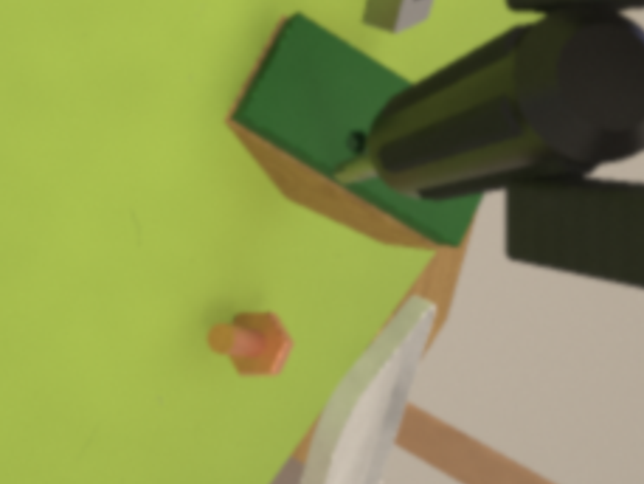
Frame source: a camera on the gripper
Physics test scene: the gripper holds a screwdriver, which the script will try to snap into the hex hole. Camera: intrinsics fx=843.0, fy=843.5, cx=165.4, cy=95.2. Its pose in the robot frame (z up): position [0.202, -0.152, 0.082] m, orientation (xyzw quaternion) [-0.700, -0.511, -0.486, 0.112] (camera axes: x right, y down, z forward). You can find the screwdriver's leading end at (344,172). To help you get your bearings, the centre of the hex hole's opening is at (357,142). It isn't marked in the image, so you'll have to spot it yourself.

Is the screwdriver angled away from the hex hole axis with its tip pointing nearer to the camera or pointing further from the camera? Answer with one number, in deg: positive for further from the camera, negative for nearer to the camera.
7
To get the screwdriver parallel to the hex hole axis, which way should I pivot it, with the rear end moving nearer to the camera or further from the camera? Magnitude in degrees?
7° further
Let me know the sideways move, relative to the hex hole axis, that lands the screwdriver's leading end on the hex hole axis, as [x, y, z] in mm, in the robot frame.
[-4.6, 5.9, -0.3]
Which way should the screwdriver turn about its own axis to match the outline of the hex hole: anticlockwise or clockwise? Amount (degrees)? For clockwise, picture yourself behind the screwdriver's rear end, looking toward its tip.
Unclear from this view: probably between 35° clockwise and 5° clockwise. A closer look or another angle would help.
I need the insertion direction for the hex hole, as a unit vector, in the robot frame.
[0.65, 0.47, -0.60]
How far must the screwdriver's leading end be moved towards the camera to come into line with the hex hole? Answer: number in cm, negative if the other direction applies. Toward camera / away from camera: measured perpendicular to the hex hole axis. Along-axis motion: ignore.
-0.4
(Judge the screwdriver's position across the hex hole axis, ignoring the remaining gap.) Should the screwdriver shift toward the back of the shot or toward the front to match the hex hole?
Toward the back
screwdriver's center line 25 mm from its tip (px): (380,159)
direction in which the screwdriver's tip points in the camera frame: [-0.06, 0.19, 0.98]
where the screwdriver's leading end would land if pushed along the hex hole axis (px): (343,173)
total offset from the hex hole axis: 0.8 cm
